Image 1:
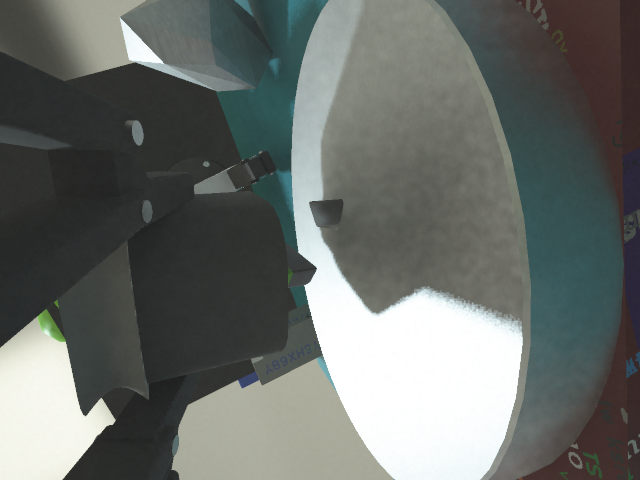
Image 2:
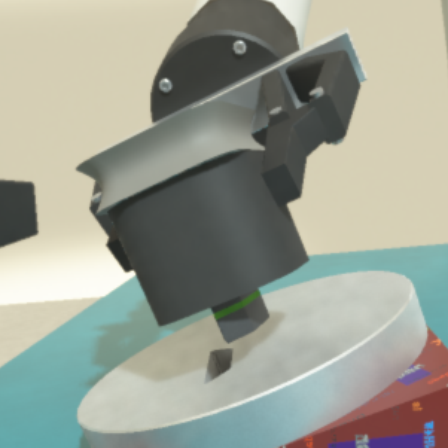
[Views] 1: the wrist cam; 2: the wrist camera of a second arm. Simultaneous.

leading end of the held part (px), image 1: [296, 261]
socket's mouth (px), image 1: [325, 214]
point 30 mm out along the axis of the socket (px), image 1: [232, 225]
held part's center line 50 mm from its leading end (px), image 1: [139, 284]
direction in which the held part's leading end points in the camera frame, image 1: [0.91, -0.11, 0.41]
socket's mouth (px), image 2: [219, 362]
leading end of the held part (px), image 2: [251, 328]
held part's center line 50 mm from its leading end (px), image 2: [189, 182]
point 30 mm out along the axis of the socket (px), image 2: [185, 281]
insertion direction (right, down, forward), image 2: [0.35, 0.89, 0.30]
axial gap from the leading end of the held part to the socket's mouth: 9.5 mm
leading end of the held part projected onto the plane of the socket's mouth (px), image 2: [262, 353]
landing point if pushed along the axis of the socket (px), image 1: [322, 257]
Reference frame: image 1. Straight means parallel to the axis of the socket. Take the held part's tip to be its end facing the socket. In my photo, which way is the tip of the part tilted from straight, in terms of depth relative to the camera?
Away from the camera
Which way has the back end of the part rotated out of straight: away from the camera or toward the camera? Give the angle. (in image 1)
Toward the camera, 8°
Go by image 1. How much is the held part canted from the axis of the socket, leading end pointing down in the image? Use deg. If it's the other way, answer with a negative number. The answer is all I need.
1
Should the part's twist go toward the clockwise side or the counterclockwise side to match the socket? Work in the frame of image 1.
counterclockwise
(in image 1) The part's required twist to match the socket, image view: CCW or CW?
CCW
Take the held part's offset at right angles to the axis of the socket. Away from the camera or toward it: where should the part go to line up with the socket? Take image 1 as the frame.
Toward it
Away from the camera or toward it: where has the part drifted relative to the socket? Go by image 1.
Away from it
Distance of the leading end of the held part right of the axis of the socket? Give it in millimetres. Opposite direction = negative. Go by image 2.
14.4
